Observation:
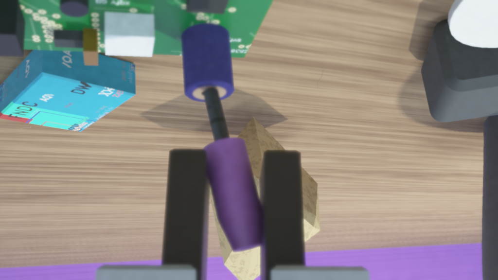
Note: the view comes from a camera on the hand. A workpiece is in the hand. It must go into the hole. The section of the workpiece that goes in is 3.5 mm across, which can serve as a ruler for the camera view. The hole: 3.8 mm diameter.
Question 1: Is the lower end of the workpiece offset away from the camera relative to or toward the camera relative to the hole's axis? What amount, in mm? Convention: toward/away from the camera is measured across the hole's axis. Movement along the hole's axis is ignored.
toward, 2 mm
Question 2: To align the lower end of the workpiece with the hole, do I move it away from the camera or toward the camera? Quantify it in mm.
away, 2 mm
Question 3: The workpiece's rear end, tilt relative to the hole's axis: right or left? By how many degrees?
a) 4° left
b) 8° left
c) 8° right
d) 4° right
c
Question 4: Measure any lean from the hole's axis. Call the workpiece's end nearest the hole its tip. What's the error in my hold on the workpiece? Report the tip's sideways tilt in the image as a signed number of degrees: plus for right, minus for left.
-8°
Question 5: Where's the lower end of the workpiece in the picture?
(210, 89)
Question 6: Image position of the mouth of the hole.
(209, 92)
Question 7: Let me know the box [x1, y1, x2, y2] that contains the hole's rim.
[201, 89, 217, 96]
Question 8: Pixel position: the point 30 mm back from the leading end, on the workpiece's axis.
(240, 217)
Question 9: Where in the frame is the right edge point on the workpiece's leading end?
(215, 88)
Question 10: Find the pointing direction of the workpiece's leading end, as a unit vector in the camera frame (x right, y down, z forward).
[-0.24, -0.91, 0.33]
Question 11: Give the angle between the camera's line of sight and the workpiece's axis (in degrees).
64°
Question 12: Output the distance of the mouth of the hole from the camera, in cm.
11.6 cm
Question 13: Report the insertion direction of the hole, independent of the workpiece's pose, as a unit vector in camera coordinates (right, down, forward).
[-0.09, -0.95, 0.31]
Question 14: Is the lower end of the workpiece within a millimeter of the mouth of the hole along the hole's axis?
yes
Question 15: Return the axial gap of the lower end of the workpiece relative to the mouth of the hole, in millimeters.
0 mm
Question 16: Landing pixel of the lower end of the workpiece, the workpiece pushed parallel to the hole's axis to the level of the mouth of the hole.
(210, 88)
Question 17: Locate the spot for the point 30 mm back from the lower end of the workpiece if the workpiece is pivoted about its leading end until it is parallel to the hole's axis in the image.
(219, 221)
